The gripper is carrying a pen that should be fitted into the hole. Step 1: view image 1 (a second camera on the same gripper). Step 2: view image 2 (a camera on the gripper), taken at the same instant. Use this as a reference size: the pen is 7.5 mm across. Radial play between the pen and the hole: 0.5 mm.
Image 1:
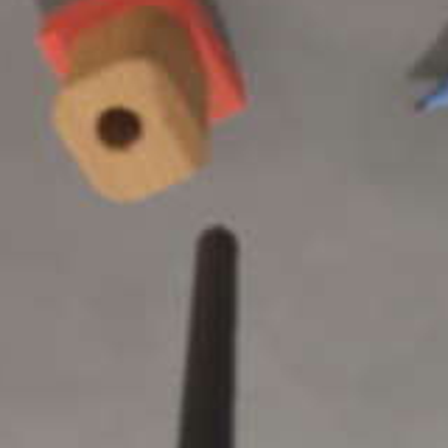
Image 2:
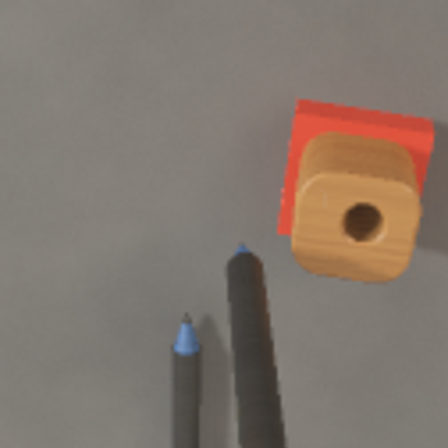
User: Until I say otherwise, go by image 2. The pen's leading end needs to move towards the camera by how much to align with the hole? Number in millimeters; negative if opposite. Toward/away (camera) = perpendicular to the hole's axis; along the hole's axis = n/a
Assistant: 5

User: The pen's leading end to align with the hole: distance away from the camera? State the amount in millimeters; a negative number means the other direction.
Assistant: -5

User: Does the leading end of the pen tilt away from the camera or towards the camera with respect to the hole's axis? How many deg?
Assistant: towards, 5°

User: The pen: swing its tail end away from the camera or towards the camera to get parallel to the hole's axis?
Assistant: towards

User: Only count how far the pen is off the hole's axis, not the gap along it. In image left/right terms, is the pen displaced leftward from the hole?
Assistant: Yes

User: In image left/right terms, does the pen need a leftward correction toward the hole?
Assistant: No

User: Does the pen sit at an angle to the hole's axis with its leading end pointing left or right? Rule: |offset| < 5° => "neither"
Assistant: left

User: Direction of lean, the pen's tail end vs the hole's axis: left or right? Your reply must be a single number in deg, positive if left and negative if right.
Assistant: -7

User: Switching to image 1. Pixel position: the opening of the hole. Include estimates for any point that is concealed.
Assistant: (118, 129)

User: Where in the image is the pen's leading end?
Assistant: (218, 225)

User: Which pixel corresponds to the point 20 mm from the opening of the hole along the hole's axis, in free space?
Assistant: (108, 184)

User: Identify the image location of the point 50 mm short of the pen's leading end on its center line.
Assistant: (211, 352)

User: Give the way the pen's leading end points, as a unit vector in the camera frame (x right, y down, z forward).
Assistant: [0.05, -0.40, 0.91]

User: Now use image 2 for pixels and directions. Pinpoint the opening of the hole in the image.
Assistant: (363, 225)

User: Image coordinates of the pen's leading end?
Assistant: (242, 244)

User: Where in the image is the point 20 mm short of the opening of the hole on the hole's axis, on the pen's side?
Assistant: (366, 266)

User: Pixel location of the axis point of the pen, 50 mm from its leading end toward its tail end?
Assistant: (257, 388)

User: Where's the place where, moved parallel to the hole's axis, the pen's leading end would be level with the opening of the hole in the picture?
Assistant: (243, 239)

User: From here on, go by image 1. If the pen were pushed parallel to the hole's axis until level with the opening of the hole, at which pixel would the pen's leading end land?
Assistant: (219, 218)

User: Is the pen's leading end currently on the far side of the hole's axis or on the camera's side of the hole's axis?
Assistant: far side

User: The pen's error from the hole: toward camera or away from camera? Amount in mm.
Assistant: Away from camera, 16 mm.
